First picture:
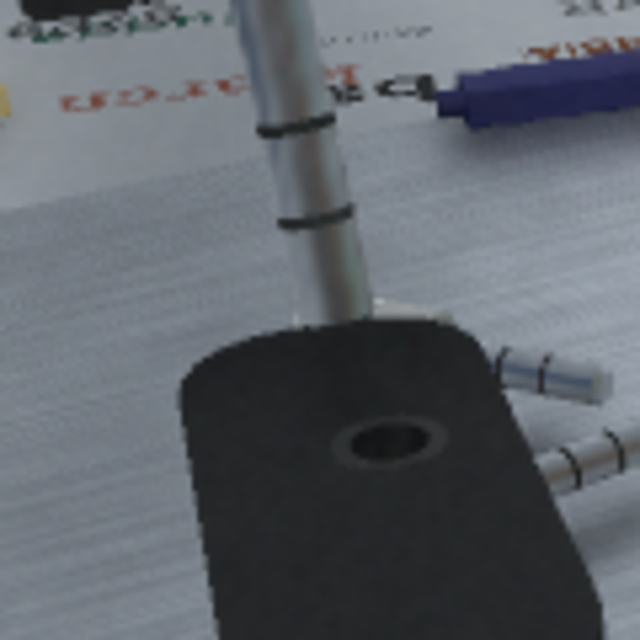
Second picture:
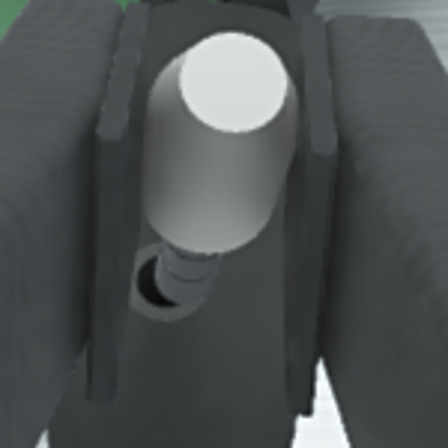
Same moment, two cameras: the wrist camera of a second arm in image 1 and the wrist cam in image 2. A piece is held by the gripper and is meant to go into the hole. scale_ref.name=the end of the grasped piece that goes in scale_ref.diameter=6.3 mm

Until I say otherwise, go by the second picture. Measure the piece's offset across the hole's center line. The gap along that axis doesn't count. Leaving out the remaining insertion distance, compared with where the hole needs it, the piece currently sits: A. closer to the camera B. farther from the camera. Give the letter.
A

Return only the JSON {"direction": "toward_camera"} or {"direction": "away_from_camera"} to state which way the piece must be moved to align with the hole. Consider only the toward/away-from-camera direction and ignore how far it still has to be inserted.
{"direction": "away_from_camera"}

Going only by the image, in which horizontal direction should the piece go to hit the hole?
Leftward

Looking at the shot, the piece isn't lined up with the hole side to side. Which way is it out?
Right

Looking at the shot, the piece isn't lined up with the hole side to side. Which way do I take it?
Left

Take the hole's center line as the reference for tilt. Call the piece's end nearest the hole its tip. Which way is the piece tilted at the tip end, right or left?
Left

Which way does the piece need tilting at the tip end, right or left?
Right

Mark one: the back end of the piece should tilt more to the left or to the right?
left

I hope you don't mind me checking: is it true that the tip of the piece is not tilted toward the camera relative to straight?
Yes
